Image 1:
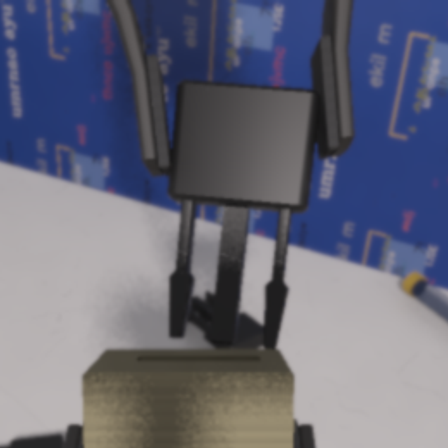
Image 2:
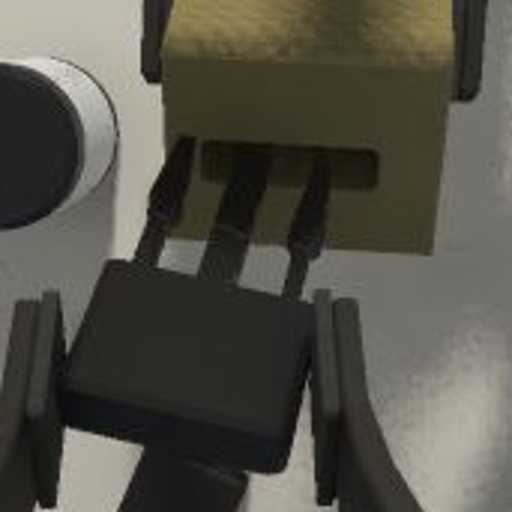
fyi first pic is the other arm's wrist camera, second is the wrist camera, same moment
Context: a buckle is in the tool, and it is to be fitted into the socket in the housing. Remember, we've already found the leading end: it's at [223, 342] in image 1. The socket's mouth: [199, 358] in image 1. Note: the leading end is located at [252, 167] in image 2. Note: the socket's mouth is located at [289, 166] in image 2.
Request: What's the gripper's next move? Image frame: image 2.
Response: Swing the buckle's back end 5 deg right and 4 deg closer to the camera, pivoting on its leading end. Roll it 7 deg counterclockwise, as seen from its back end. Move the buckle 5.3 mm right and 1.5 mm farther from the camera. Then push it straight in.
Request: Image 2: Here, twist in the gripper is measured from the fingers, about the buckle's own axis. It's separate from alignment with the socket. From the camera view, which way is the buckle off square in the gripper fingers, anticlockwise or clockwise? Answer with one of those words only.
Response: clockwise
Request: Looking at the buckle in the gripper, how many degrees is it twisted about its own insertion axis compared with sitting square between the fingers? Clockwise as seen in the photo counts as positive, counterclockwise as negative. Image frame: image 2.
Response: 7°
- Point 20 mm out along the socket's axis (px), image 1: [198, 264]
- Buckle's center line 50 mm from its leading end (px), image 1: [248, 99]
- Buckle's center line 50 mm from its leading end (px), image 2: [173, 420]
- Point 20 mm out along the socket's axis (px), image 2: [279, 248]
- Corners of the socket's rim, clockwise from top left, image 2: [199, 139], [381, 149], [377, 192], [200, 182]
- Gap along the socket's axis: 3.6 mm
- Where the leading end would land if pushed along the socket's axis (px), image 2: [255, 153]
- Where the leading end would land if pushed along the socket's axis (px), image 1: [223, 359]
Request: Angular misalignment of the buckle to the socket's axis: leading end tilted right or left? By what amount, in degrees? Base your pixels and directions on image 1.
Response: Left, 6 deg
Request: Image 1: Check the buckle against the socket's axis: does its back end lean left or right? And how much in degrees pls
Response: Right, 6 deg
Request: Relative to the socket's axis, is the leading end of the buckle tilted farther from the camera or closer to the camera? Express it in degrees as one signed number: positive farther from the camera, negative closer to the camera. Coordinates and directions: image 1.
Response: -4
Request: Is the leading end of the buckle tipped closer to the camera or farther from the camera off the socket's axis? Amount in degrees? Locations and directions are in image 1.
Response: Closer, 4 deg
